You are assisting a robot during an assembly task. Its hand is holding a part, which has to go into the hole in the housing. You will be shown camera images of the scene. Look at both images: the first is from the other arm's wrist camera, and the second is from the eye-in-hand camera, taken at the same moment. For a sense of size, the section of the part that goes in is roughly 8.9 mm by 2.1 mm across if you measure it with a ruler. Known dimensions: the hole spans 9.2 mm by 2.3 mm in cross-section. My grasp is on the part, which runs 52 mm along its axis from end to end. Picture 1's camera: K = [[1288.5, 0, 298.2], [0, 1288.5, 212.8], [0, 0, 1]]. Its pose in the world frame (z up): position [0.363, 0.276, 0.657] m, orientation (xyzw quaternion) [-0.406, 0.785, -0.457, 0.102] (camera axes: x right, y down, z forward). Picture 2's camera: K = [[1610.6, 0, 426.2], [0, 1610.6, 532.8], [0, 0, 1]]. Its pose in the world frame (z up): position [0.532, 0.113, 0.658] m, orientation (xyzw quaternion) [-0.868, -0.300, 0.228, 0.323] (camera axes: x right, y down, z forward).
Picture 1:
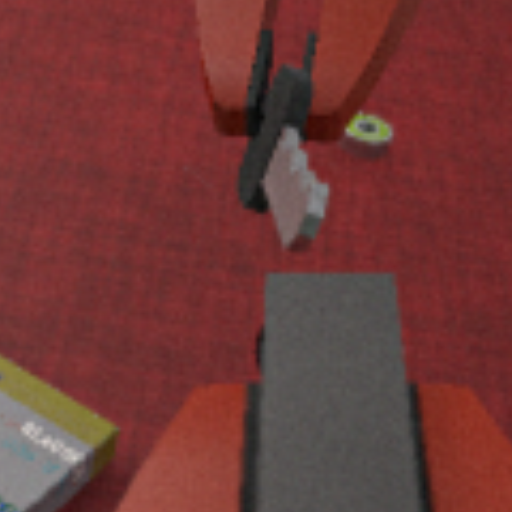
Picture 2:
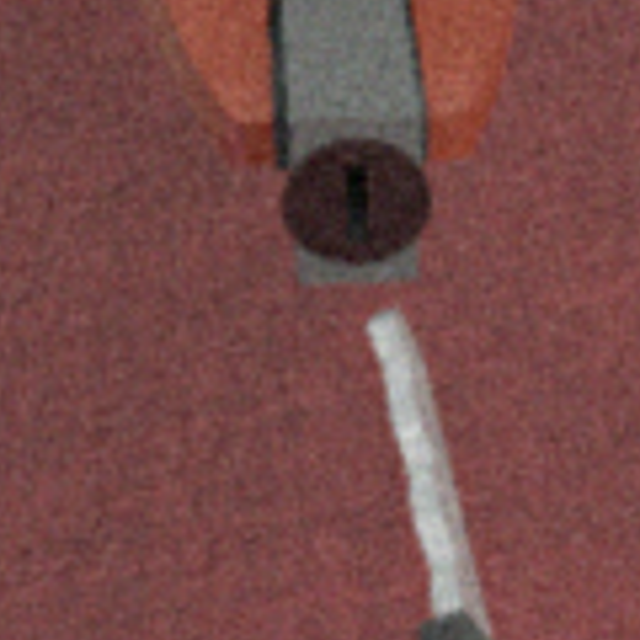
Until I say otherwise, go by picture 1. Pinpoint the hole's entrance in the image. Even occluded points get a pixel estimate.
[328, 352]
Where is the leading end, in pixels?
[310, 225]
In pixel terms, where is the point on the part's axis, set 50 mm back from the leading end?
[267, 124]
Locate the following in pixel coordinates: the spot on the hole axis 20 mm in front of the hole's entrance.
[325, 243]
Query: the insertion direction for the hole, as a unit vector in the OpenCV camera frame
[0.00, 0.53, -0.85]
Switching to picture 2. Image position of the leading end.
[390, 319]
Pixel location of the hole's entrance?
[357, 203]
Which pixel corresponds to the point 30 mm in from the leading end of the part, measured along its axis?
[462, 620]
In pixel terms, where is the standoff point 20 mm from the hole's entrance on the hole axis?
[370, 333]
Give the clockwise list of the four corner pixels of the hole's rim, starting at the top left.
[344, 164], [368, 163], [369, 241], [346, 242]
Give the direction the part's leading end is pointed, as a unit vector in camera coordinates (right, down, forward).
[-0.20, -0.86, 0.47]
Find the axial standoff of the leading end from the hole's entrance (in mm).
21 mm
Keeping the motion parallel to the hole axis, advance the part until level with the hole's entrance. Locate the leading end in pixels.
[374, 185]
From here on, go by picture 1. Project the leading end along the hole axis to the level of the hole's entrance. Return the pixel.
[312, 336]
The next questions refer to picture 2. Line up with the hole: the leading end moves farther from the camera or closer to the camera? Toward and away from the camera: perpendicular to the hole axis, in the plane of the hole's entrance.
farther
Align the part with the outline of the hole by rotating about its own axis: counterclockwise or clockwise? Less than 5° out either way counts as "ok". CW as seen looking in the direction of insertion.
clockwise
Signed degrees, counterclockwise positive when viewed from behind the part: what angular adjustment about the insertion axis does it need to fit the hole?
-22
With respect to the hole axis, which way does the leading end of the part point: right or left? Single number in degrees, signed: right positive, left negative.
-6
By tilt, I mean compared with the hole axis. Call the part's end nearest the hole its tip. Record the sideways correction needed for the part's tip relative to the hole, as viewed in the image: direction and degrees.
Right, 6°
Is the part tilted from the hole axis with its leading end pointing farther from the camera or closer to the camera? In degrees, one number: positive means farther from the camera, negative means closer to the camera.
-15
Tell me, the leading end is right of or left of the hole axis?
right
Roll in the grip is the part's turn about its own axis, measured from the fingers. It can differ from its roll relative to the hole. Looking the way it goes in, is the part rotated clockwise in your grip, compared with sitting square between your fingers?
No
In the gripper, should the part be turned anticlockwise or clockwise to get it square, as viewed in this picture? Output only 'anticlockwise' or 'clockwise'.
clockwise
